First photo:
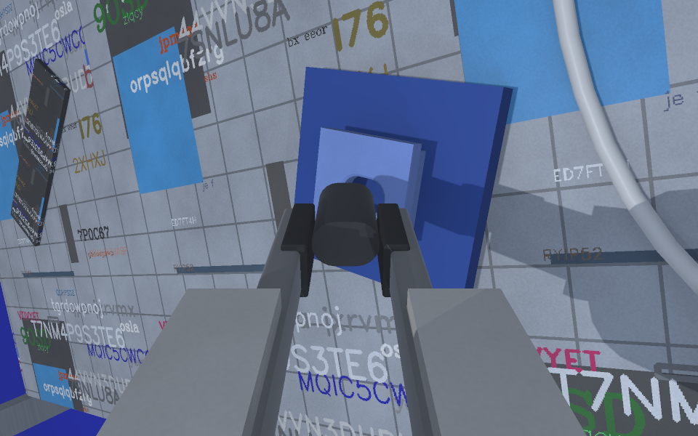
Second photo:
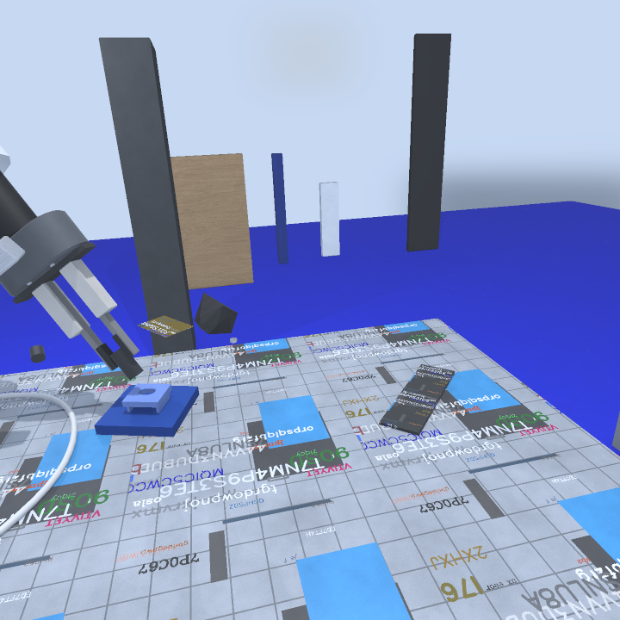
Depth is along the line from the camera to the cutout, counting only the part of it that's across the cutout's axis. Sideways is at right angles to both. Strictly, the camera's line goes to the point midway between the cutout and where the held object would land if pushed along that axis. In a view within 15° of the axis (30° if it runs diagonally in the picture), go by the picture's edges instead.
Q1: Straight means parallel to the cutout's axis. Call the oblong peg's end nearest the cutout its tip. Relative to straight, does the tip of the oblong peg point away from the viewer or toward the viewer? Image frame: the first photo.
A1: away

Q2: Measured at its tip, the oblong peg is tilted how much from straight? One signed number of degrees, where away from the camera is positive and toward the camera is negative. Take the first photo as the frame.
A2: +30°

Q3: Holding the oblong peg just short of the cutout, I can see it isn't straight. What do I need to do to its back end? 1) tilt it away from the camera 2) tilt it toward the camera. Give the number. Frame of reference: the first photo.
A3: 1

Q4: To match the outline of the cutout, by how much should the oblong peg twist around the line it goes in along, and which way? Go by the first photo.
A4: Clockwise, 5°.

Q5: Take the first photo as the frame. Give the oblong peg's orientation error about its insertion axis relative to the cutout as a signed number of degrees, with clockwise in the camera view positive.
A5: -5°

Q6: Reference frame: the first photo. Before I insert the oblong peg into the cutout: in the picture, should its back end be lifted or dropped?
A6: Lifted

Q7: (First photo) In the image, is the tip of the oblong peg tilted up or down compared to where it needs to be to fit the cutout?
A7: up

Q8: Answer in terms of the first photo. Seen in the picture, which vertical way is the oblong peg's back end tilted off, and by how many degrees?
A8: Down, 19°

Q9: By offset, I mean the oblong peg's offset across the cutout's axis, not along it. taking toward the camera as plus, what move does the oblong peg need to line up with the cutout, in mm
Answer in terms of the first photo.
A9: -7.4 mm
